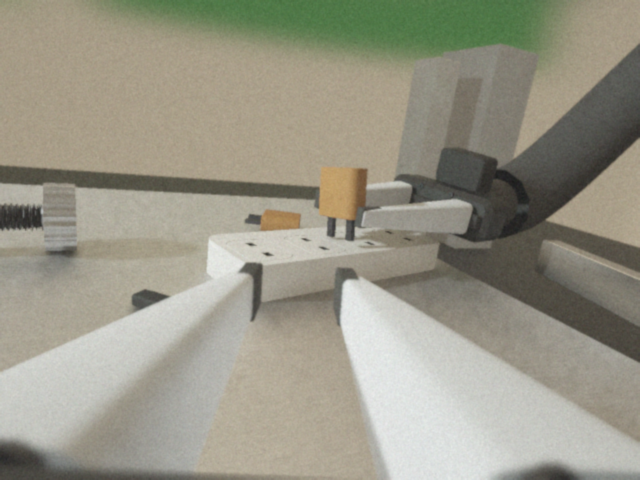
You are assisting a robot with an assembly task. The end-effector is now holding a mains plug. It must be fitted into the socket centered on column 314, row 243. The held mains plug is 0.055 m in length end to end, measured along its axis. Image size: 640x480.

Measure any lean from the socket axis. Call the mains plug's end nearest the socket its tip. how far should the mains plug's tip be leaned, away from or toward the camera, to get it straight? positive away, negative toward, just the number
+6°
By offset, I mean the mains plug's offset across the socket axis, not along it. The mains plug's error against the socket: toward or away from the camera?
Away
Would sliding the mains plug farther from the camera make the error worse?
Yes
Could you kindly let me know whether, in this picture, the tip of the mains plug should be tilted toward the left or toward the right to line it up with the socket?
The tip should be tilted toward the left.
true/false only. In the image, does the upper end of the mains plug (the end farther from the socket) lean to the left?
true
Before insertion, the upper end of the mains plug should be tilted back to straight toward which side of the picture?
Right
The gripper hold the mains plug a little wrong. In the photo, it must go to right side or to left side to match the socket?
Left side
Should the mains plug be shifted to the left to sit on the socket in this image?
Yes
